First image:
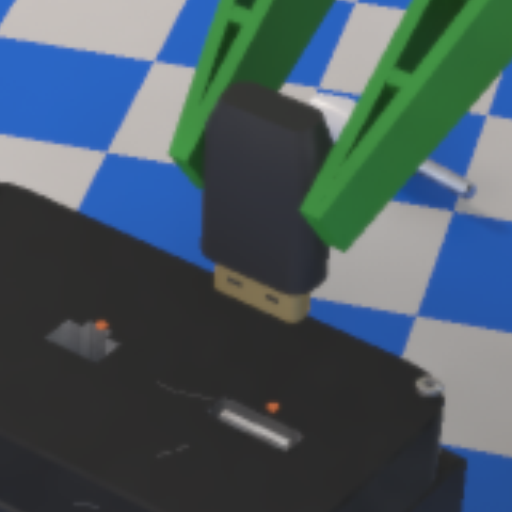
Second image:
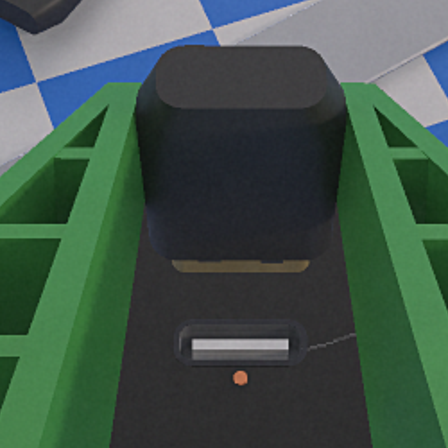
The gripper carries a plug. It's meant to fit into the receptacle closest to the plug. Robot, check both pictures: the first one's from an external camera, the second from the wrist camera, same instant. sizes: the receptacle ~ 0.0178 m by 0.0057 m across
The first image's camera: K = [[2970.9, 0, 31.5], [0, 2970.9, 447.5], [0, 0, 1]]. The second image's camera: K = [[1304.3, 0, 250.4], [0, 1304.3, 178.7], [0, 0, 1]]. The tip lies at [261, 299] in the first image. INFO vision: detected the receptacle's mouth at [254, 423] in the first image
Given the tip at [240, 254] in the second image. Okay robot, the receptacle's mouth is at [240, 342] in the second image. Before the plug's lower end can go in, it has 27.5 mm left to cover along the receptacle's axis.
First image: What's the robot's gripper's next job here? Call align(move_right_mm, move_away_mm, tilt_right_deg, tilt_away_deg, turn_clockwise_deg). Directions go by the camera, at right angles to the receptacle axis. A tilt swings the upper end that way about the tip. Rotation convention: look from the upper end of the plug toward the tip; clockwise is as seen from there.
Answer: align(0.0, 0.0, 0, 0, 0)
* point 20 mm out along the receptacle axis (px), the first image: [259, 333]
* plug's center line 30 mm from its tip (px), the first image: [269, 152]
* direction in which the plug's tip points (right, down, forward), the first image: [0.01, 0.77, 0.64]
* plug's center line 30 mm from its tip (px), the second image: [241, 124]
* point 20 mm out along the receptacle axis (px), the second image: [240, 280]
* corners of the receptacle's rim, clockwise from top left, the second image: [180, 324], [300, 324], [301, 360], [179, 360]
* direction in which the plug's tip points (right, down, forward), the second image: [-0.01, 0.52, 0.86]
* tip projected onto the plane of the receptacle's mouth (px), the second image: [240, 342]
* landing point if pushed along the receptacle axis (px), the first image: [255, 424]
